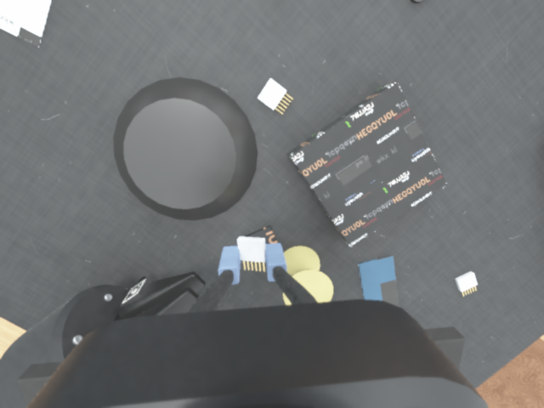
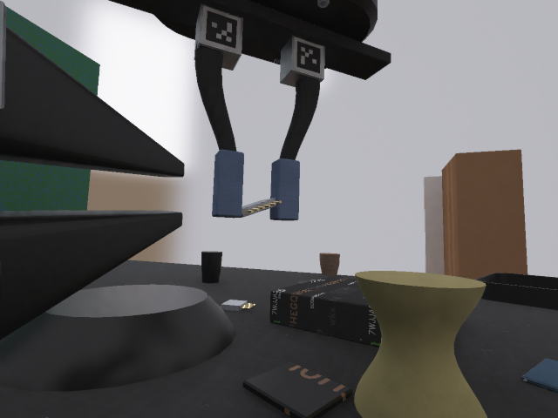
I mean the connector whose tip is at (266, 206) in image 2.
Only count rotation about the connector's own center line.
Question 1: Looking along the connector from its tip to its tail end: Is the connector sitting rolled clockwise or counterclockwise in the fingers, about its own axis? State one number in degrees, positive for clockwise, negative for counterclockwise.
-21
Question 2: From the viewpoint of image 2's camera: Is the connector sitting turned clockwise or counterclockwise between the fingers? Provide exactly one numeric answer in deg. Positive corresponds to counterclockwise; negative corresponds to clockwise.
+21
